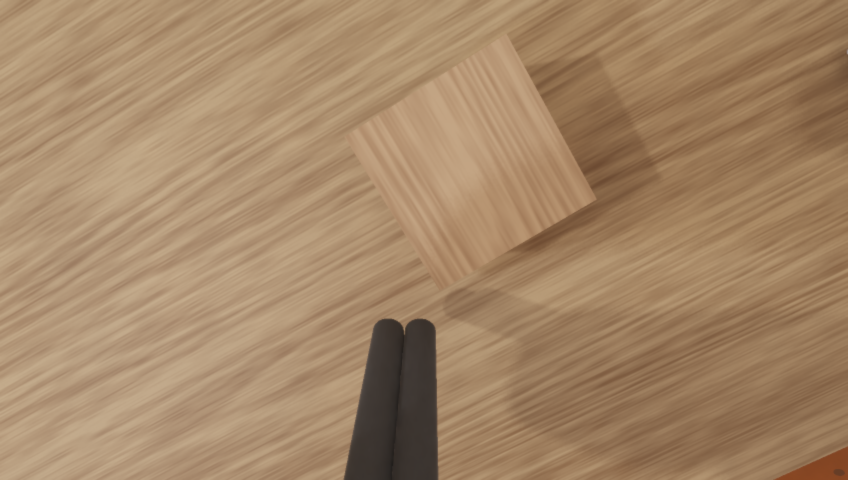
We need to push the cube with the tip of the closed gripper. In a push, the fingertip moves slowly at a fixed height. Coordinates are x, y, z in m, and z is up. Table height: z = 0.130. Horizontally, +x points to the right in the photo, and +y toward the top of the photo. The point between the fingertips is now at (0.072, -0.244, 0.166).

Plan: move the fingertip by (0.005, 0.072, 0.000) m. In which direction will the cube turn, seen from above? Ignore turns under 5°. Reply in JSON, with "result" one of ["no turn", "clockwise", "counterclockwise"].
{"result": "clockwise"}

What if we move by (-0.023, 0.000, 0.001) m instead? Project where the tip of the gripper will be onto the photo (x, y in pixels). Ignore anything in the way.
(345, 332)

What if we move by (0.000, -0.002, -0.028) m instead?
(408, 312)

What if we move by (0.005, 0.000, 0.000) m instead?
(417, 331)

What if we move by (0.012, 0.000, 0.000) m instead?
(434, 331)

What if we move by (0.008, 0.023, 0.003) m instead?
(425, 275)

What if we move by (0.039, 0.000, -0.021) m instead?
(496, 314)
